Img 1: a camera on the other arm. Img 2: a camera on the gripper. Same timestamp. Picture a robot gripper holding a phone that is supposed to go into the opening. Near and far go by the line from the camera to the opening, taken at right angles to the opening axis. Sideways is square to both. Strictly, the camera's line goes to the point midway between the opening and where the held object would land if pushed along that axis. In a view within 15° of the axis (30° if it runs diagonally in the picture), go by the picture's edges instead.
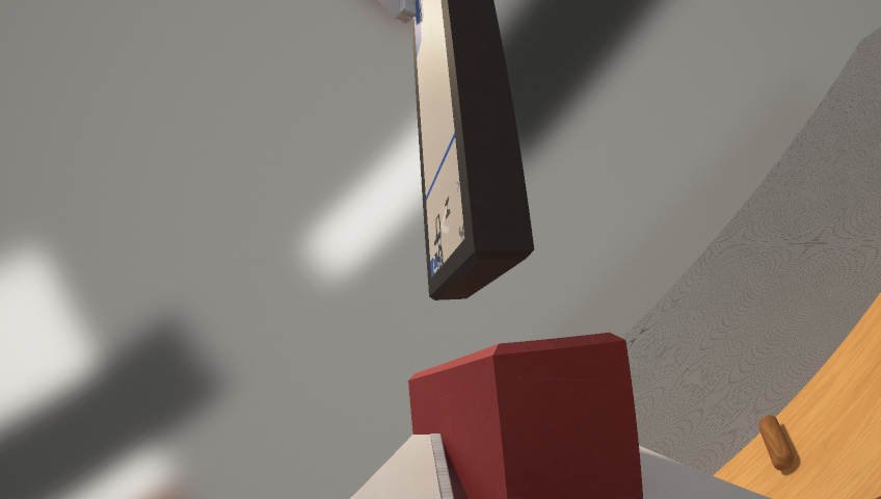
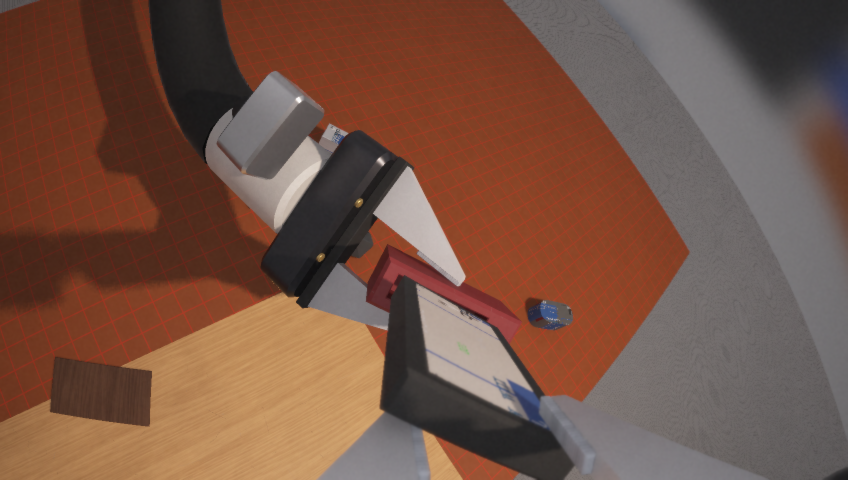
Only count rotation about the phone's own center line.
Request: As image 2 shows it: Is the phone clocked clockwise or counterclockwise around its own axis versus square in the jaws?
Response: clockwise

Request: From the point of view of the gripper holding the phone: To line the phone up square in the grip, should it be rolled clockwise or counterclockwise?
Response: counterclockwise
